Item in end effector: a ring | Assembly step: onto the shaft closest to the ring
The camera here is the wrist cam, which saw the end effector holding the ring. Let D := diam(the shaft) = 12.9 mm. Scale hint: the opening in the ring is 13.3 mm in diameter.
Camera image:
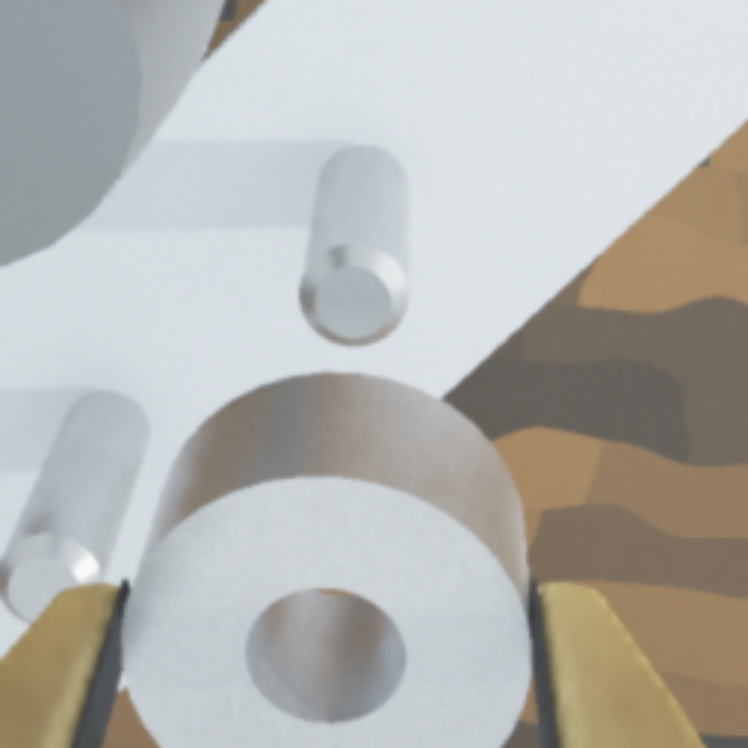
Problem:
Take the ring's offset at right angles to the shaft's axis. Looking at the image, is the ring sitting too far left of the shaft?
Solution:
No
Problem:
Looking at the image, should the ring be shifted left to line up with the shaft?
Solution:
Yes
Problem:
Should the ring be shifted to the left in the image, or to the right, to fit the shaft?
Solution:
It should be shifted to the left.
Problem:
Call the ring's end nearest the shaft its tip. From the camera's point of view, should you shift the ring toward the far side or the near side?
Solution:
The near side
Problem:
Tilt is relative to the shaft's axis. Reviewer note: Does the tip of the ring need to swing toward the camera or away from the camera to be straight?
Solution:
The tip needs to swing 4.7° away from the camera.
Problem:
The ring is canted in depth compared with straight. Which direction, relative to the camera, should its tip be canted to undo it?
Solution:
Away from the camera
